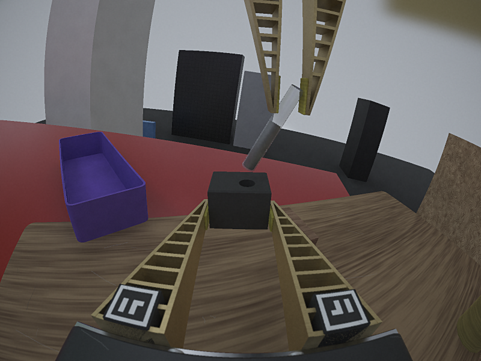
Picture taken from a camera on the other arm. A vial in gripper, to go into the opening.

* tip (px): (247, 168)
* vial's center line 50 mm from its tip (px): (288, 102)
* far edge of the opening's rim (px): (247, 179)
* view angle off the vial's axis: 72.7°
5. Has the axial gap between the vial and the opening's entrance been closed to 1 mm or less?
no
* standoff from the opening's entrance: 8.7 mm
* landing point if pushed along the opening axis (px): (247, 179)
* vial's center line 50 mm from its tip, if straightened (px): (250, 90)
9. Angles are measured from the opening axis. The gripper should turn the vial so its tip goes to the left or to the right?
So the tip goes to the right.
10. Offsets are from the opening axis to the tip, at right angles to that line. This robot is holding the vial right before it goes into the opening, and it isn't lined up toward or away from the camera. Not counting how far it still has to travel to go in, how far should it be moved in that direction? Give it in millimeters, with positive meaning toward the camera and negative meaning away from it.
+4.9 mm
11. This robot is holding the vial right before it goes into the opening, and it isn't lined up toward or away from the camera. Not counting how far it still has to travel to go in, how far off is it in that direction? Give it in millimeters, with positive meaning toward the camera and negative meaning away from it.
-4.9 mm
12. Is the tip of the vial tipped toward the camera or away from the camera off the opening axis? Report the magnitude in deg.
toward, 3.4°
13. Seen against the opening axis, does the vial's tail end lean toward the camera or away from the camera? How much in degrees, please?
away, 3.4°
